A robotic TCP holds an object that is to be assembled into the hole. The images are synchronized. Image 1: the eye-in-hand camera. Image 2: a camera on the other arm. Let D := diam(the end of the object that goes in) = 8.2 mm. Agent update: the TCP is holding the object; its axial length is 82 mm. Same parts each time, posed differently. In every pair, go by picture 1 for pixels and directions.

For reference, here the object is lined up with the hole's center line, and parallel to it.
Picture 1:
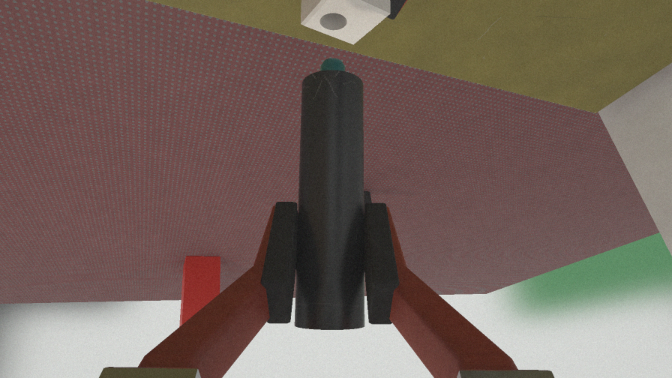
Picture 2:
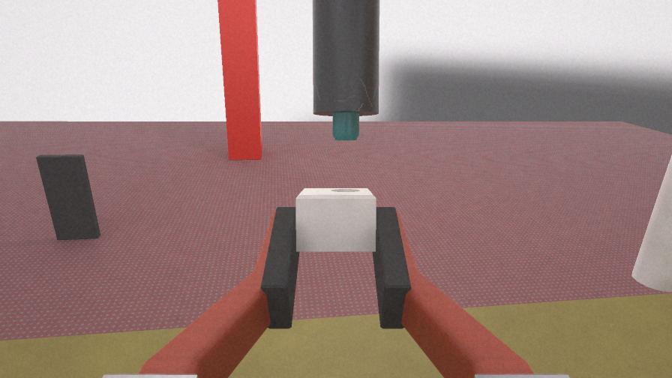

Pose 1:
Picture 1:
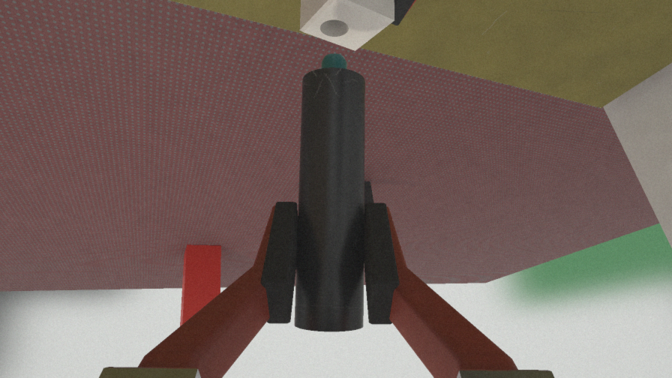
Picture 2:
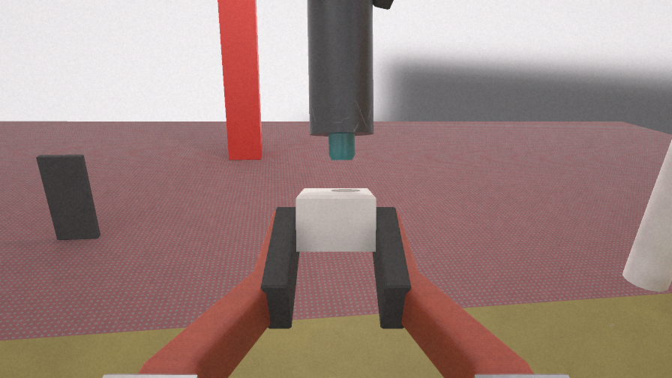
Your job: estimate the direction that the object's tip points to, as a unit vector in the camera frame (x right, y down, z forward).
[0.02, -0.99, 0.16]
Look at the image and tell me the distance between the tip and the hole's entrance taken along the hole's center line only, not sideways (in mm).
9 mm
